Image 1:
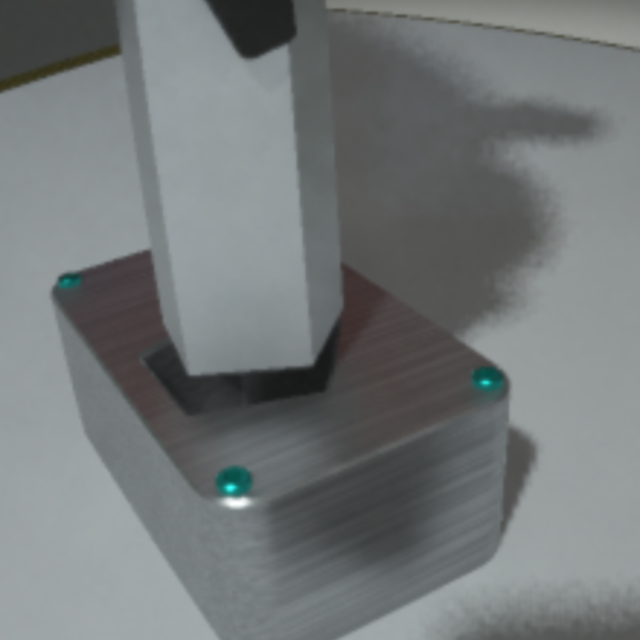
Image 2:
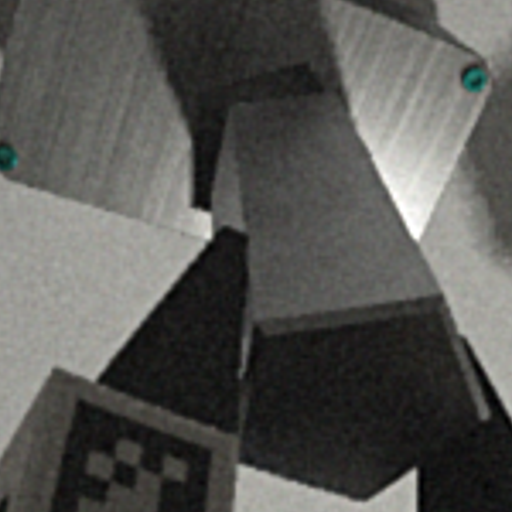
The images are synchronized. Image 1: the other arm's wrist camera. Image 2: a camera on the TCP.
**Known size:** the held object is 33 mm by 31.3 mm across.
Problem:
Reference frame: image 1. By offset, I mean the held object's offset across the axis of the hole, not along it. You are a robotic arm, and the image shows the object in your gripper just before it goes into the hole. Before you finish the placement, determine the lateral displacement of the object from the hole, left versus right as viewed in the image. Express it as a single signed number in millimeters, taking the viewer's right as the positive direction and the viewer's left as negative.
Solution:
+1.9 mm
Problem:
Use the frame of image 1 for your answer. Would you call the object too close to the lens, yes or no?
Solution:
Yes
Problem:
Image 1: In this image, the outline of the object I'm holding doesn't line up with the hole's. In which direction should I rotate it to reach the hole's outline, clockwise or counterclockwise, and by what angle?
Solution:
Counterclockwise, 10°.
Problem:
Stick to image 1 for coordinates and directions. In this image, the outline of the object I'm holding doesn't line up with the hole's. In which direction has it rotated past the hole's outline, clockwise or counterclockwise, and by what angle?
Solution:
Clockwise, 10°.
